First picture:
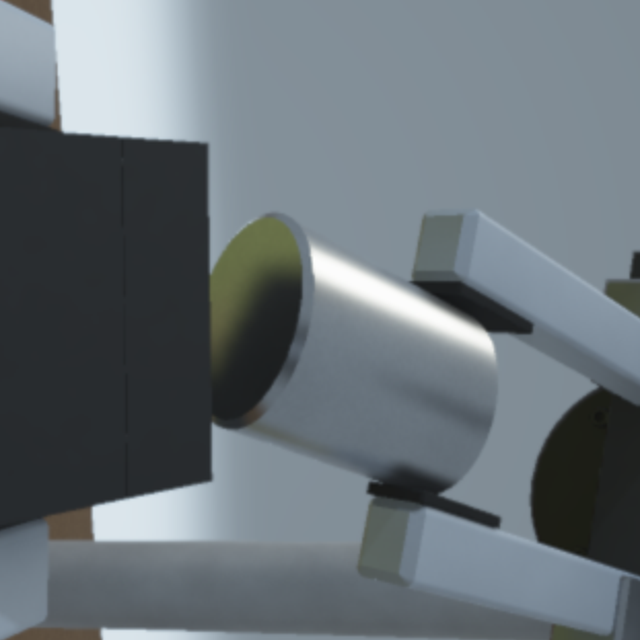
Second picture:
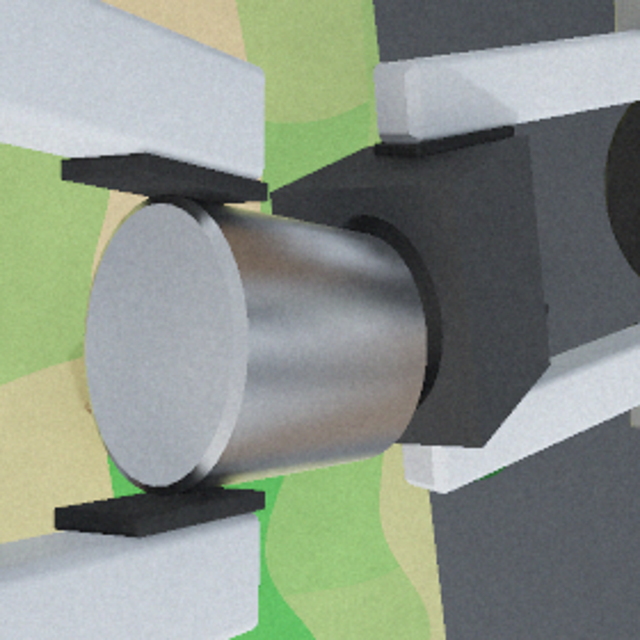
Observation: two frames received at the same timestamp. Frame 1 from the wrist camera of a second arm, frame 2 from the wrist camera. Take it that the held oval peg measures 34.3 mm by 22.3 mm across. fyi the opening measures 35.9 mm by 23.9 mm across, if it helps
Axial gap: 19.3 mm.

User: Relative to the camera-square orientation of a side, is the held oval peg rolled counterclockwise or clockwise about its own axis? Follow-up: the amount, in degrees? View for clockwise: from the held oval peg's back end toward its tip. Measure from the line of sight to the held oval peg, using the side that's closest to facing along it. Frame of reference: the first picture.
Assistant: Clockwise, 17°

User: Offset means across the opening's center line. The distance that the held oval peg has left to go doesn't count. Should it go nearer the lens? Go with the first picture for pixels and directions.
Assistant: No
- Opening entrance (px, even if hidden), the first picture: (124, 309)
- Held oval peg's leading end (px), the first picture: (245, 316)
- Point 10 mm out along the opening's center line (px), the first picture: (172, 306)
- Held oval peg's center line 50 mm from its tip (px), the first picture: (423, 395)
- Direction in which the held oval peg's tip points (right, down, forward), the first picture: [-0.74, -0.29, -0.61]
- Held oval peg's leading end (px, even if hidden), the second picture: (360, 346)
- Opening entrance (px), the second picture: (374, 319)
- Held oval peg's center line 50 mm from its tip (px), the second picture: (186, 344)
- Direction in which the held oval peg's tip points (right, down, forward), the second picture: [0.48, 0.04, 0.88]
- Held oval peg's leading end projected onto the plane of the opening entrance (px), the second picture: (407, 308)
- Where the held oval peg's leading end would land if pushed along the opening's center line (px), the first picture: (154, 323)

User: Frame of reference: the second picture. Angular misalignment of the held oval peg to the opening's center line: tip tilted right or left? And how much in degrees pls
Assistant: Right, 2°

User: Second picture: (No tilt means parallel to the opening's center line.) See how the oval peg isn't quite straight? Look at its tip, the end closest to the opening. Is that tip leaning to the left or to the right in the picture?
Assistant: Right
